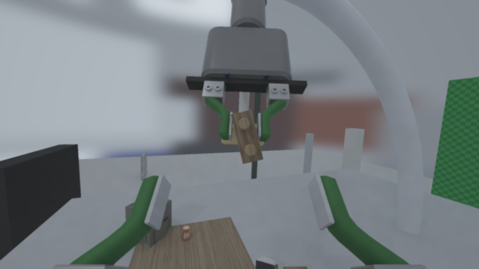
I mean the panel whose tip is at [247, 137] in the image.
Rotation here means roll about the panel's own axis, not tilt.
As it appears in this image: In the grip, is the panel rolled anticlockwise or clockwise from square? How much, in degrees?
Anticlockwise, 16 deg
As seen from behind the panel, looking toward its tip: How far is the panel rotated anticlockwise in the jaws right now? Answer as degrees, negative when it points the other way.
-16
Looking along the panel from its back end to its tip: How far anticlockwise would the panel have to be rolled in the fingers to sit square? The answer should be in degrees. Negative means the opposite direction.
16
